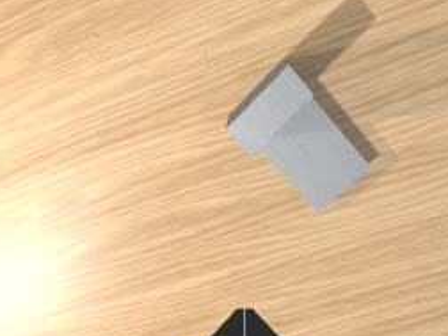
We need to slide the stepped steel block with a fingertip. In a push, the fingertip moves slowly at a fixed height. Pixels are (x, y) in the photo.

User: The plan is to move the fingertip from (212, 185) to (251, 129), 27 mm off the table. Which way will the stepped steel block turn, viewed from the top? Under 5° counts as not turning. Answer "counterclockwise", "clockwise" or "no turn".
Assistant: clockwise
